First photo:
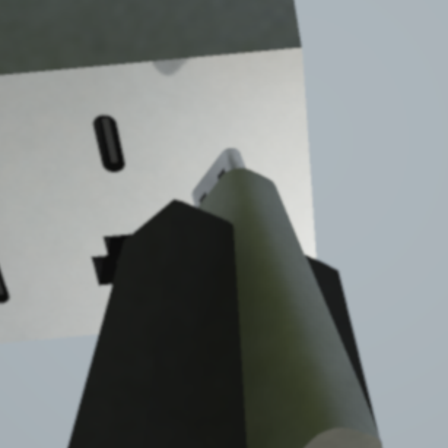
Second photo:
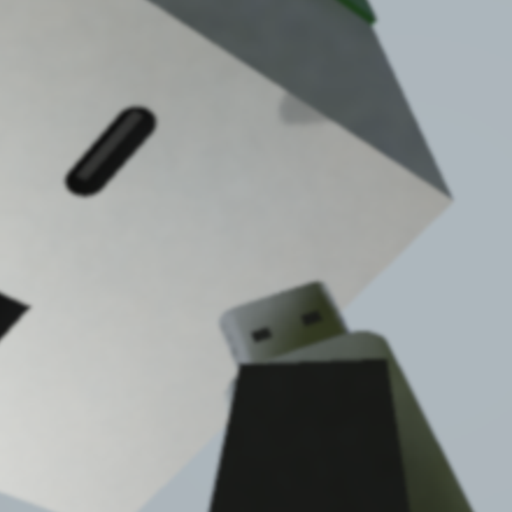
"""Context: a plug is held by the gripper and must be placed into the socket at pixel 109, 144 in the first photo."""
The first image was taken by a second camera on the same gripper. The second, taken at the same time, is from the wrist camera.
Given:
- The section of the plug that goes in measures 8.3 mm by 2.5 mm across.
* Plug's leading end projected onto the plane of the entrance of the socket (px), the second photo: (252, 233)
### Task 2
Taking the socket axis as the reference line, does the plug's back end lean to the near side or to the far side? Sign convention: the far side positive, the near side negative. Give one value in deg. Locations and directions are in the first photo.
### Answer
-2.3
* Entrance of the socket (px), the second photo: (110, 152)
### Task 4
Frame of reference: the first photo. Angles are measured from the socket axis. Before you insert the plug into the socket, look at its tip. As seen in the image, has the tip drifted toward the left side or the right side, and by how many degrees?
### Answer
The left side, 10.8 degrees
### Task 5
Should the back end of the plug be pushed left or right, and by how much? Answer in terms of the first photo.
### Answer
Left, 10.8°
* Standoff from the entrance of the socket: 8.1 mm
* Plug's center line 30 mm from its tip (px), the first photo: (279, 366)
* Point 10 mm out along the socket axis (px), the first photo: (100, 194)
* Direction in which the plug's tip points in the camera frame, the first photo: [-0.25, -0.54, 0.81]
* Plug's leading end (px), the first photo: (215, 174)
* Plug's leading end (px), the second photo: (272, 303)
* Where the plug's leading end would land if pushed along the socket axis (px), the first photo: (215, 134)
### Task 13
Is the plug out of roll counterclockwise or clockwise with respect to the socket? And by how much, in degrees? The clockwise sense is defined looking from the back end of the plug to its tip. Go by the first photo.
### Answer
Clockwise, 41.4°
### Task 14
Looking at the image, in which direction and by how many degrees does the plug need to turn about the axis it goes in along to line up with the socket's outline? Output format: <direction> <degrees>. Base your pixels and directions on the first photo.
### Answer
counterclockwise 41.4
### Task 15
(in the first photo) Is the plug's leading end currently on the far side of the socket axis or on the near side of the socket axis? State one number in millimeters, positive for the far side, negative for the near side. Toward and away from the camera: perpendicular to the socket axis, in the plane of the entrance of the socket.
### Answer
-2.9
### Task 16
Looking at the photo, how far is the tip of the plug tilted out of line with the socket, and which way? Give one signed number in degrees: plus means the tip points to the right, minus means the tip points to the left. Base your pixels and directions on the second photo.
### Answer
-7.1°
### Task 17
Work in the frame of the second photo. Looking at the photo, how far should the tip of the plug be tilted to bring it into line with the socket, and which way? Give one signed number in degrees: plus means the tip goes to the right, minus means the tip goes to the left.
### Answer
7.1°
